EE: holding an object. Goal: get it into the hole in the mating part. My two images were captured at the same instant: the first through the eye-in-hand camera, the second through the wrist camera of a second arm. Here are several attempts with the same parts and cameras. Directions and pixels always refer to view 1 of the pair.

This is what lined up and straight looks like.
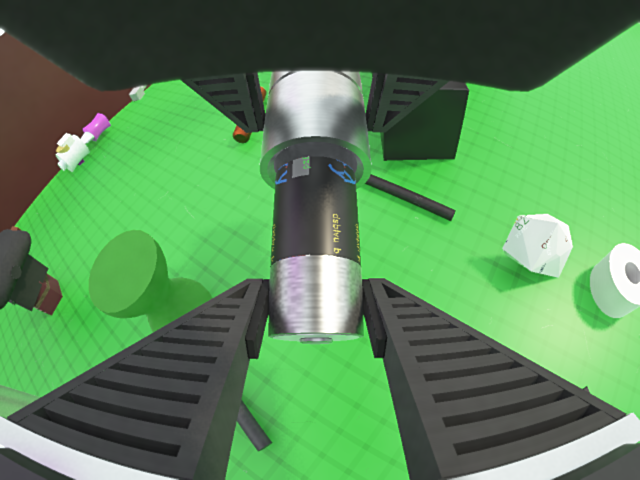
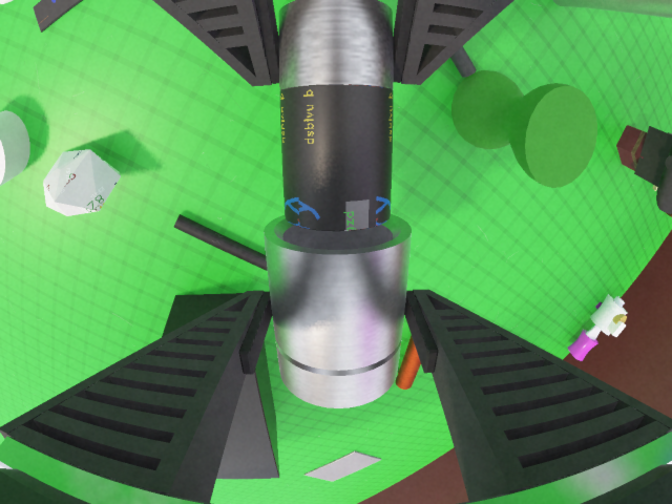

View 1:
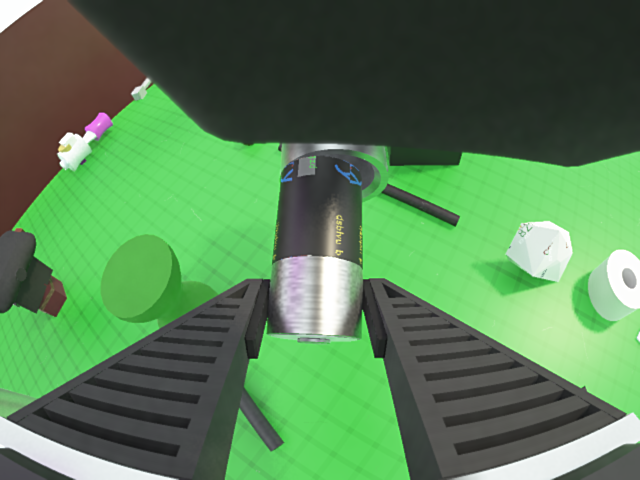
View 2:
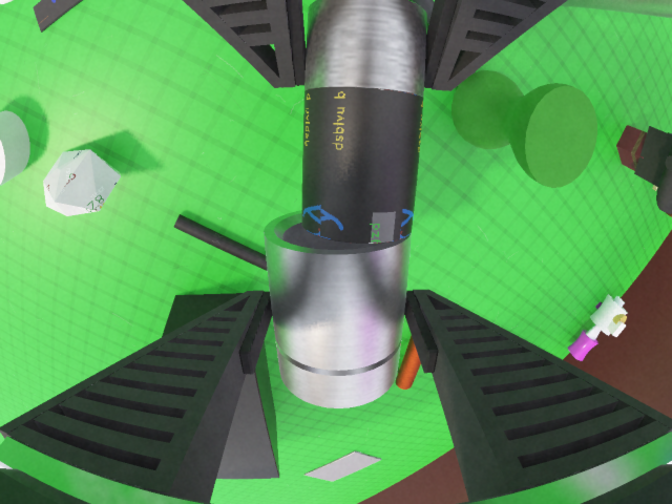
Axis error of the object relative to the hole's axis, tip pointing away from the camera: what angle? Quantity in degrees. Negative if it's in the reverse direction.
-1
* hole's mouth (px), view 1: (334, 182)

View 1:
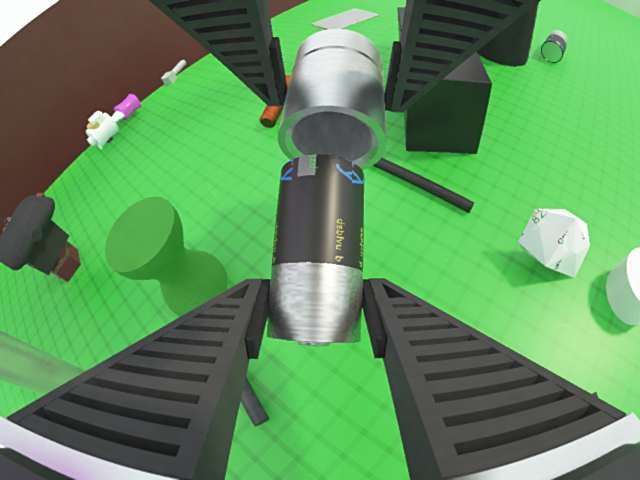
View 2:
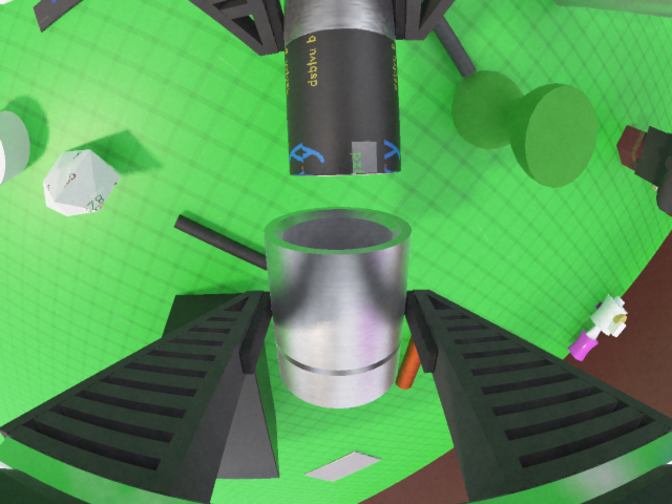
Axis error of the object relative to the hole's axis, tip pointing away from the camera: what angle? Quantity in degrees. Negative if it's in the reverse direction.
-7
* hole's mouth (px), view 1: (331, 144)

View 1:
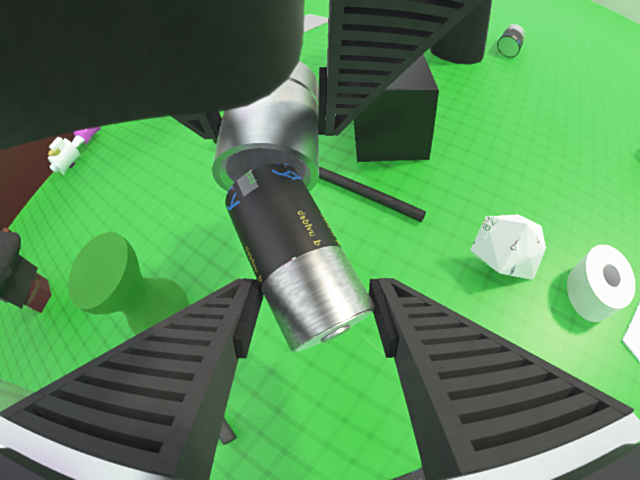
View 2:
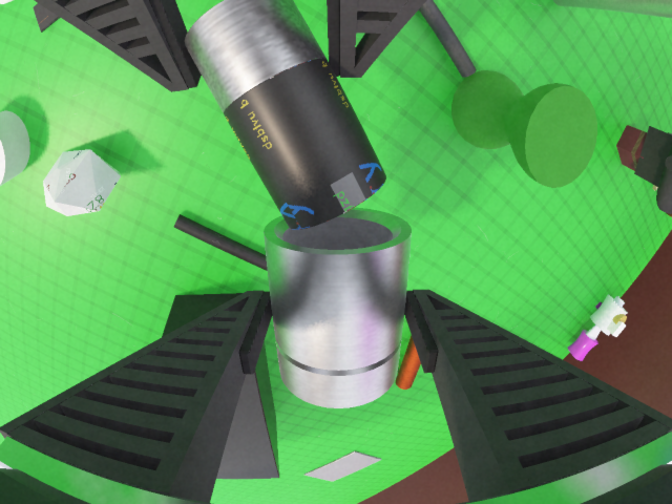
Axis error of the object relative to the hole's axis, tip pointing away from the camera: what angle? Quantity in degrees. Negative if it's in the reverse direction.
7
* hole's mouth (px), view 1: (264, 176)
